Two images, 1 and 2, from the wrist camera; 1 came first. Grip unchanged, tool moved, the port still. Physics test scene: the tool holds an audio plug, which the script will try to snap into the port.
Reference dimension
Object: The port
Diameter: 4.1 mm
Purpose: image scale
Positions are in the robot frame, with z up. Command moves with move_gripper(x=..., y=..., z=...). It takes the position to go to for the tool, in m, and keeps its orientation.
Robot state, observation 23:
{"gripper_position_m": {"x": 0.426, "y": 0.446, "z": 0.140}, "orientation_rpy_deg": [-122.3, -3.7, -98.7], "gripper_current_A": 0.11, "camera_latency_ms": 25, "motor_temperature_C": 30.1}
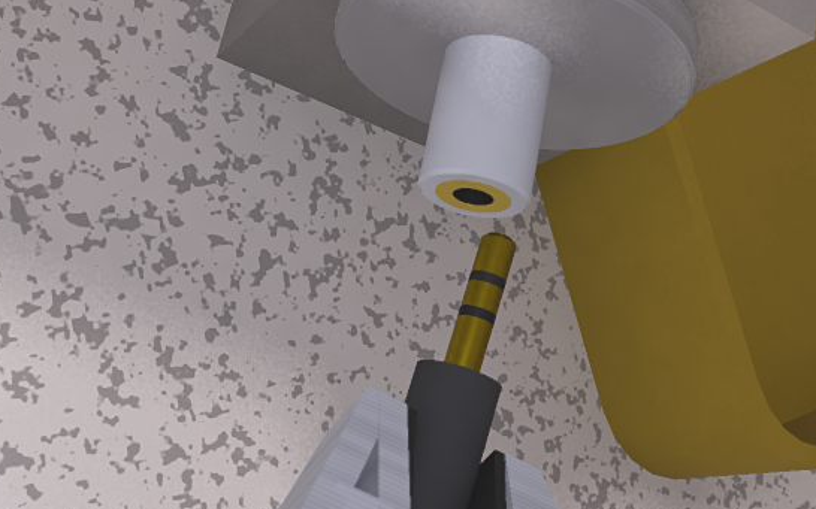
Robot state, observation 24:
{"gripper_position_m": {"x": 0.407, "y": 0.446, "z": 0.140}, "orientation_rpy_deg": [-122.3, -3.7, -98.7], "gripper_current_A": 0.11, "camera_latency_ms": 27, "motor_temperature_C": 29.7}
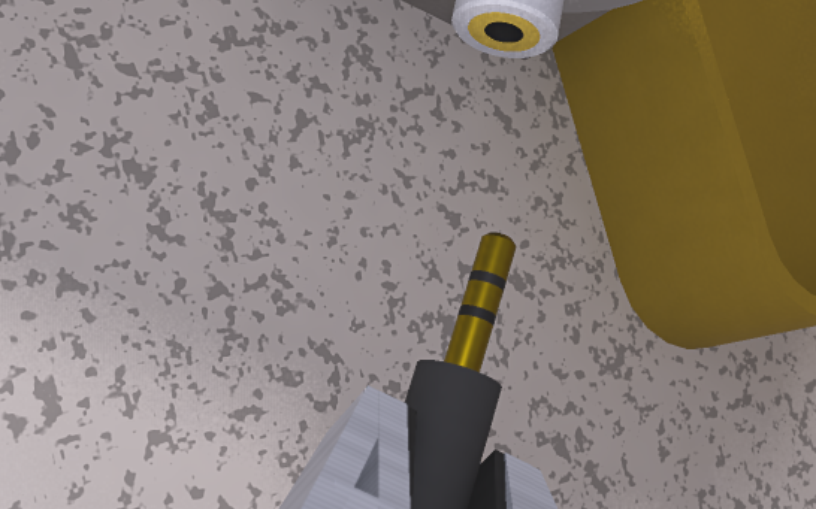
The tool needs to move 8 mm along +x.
move_gripper(x=0.415, y=0.446, z=0.140)
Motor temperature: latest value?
29.7 C
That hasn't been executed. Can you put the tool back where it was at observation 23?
move_gripper(x=0.426, y=0.446, z=0.140)
